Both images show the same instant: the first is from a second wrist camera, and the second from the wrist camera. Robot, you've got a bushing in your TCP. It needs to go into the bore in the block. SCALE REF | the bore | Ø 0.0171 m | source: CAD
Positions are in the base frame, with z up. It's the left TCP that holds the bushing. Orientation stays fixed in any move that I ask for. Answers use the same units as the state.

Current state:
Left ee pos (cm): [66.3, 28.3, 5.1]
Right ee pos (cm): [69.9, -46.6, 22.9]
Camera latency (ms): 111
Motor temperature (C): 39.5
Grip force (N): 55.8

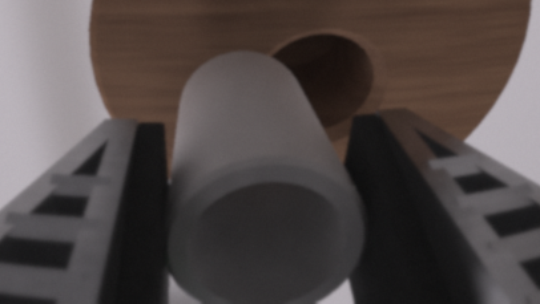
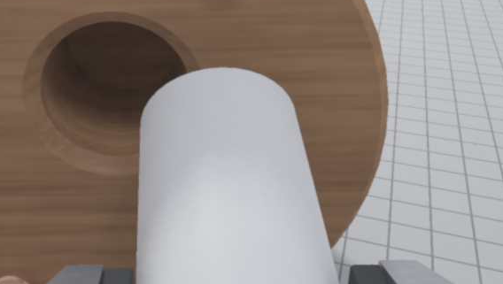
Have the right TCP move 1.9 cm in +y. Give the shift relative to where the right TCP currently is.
[0.0, 1.9, 0.0]
